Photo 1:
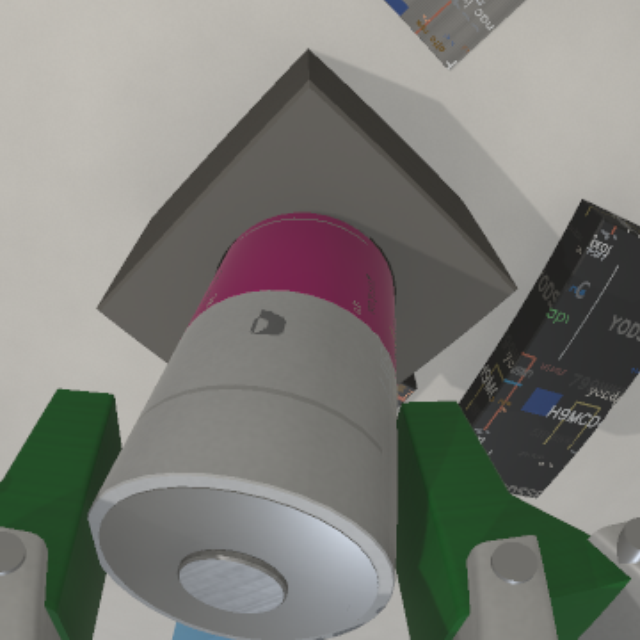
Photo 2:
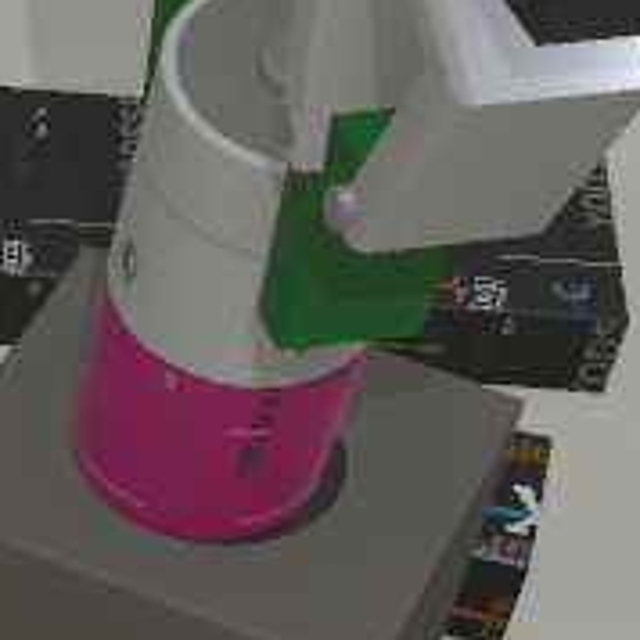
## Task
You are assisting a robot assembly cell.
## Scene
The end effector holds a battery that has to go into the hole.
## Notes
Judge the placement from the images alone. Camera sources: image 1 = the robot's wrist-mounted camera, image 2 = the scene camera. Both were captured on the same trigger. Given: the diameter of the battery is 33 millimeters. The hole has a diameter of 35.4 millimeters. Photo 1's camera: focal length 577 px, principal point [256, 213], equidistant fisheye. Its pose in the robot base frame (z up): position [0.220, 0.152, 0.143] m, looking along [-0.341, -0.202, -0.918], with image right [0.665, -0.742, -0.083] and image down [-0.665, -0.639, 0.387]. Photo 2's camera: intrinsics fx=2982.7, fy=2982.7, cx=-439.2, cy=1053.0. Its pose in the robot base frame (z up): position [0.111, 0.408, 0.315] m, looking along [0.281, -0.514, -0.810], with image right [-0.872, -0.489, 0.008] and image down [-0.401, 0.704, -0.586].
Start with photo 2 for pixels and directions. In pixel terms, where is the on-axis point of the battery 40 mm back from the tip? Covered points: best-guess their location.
[266, 209]

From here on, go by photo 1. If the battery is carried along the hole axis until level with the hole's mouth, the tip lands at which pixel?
[305, 288]

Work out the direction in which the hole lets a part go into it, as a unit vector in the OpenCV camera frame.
[0.08, -0.39, 0.92]

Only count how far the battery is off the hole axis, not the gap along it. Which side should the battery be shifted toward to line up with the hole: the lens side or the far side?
the far side

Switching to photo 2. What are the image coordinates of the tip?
[195, 440]

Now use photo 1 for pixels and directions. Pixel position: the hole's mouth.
[304, 298]

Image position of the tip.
[305, 293]

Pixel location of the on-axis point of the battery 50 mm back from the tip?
[253, 502]

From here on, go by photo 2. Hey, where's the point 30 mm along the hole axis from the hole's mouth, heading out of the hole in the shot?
[254, 263]

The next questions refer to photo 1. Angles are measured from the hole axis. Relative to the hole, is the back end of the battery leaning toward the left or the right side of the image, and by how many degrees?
Toward the left side, 6 degrees

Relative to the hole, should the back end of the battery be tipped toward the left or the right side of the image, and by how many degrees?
Toward the right side, 6 degrees

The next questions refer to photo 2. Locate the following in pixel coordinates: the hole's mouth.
[209, 448]

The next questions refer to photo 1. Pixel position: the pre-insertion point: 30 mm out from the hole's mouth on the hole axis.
[301, 402]

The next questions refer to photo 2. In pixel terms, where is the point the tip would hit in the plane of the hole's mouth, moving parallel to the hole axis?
[193, 450]
